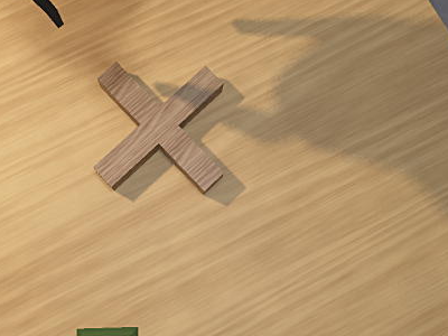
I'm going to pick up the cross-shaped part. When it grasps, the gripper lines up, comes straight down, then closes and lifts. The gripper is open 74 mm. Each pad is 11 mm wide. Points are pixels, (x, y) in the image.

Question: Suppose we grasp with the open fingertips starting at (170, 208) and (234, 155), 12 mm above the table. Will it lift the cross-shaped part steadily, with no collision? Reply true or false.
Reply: true
